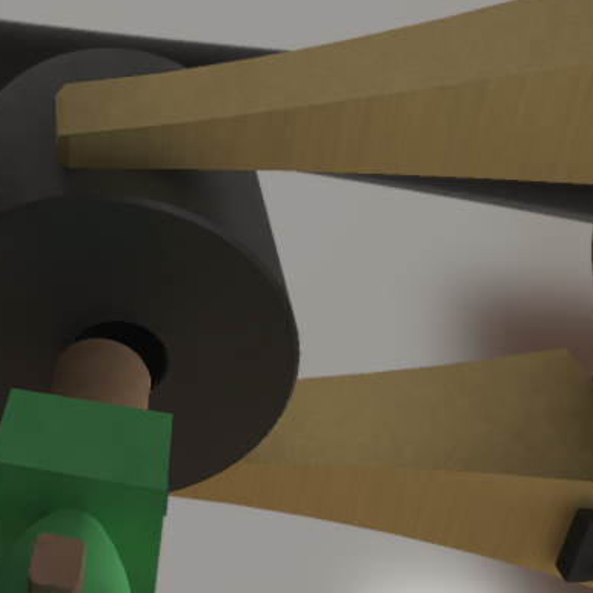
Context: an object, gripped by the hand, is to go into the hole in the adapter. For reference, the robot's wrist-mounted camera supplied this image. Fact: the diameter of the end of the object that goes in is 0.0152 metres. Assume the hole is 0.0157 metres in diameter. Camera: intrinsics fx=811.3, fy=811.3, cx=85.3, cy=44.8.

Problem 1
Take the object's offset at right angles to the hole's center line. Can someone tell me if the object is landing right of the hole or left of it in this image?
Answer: It's landing left of it.
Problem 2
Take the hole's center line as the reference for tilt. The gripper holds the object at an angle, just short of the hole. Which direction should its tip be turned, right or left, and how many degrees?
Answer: Left, 6 degrees
